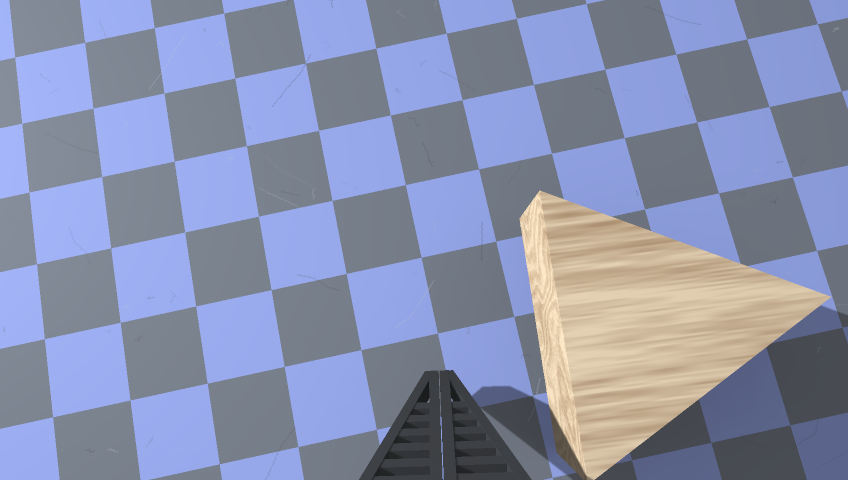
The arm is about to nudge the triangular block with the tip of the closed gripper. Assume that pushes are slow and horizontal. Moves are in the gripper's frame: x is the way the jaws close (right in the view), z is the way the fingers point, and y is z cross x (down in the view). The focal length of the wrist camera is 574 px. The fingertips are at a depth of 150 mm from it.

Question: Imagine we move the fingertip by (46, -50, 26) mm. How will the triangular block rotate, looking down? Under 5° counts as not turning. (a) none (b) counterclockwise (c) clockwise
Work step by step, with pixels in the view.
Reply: The push goes from (439, 378) to (598, 164).
In the view, it goes mostly up.
The center of mass is at (627, 321). Projected to the push's height, it's at (616, 322).
The push's line passes left of the center of mass.
Pushing up, left of the center of mass, turns it clockwise.
Answer: c

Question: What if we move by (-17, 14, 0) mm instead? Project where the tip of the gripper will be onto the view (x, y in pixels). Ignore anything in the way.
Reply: (376, 427)
